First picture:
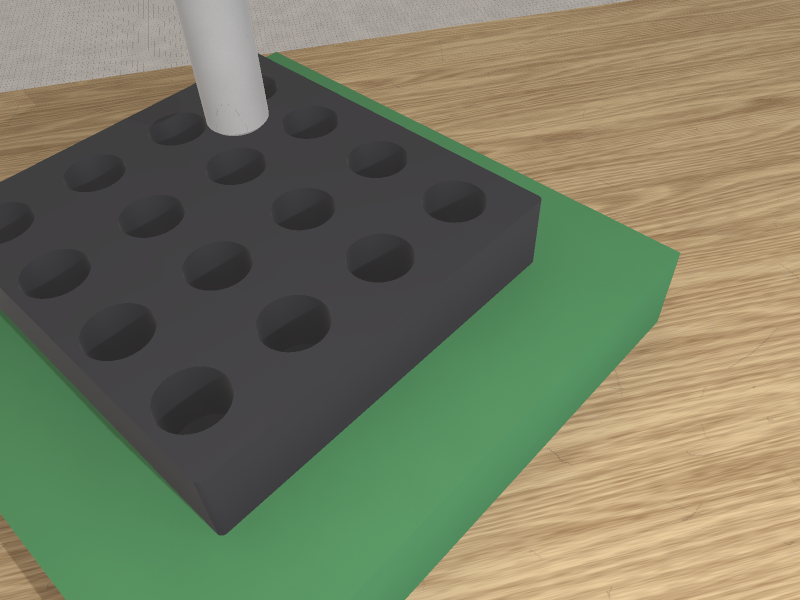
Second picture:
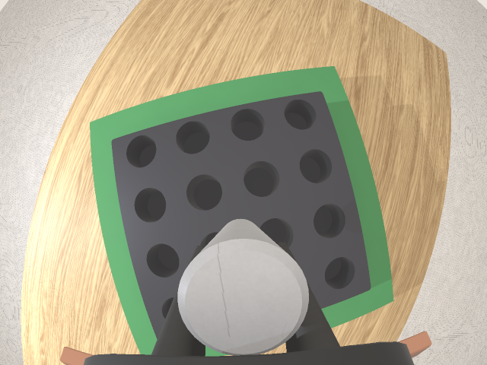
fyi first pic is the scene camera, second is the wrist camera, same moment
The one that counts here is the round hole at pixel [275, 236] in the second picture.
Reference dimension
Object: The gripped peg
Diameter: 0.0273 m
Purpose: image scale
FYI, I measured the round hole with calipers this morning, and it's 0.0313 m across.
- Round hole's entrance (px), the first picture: [236, 165]
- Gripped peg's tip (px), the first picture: [238, 120]
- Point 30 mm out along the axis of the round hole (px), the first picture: [223, 115]
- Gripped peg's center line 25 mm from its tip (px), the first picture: [227, 69]
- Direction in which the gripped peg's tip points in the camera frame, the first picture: [0.03, 0.68, 0.73]
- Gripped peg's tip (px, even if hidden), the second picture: [240, 239]
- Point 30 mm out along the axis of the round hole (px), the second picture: [281, 240]
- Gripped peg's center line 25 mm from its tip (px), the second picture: [240, 244]
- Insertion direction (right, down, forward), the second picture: [-0.02, 0.12, 0.99]
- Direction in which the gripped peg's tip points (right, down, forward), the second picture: [-0.02, 0.12, 0.99]
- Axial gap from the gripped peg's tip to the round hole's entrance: 4.45 cm
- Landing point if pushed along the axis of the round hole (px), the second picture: [240, 232]
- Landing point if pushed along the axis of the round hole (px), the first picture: [256, 199]
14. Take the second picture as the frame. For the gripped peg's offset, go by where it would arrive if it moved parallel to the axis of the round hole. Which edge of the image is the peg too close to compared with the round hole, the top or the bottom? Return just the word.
top
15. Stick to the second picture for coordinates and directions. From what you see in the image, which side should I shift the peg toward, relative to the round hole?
The right
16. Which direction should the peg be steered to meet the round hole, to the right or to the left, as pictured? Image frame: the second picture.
It should be steered to the right.
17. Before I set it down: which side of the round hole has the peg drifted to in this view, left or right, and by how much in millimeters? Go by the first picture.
Right, 5.9 millimeters
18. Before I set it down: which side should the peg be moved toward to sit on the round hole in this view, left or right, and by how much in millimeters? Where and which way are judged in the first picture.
Left, 5.9 millimeters
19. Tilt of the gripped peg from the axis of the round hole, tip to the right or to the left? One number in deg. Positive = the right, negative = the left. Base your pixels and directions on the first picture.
0.0
